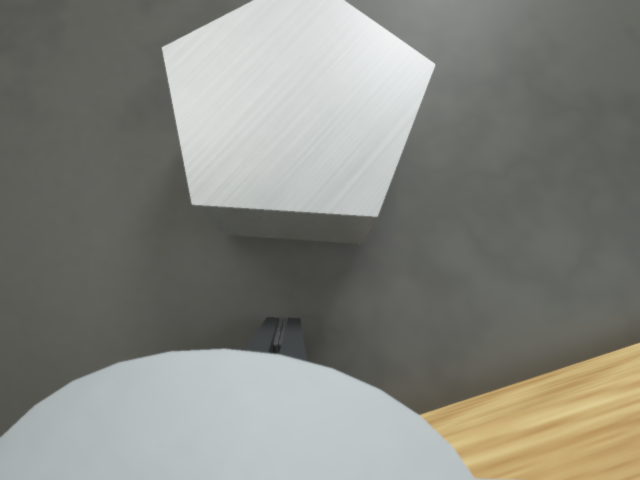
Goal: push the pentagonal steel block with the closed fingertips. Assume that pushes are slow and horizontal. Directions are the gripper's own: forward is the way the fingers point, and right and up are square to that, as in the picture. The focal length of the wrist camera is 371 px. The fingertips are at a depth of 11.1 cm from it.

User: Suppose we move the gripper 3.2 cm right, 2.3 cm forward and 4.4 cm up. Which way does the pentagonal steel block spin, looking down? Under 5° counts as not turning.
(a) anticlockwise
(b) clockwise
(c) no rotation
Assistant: a
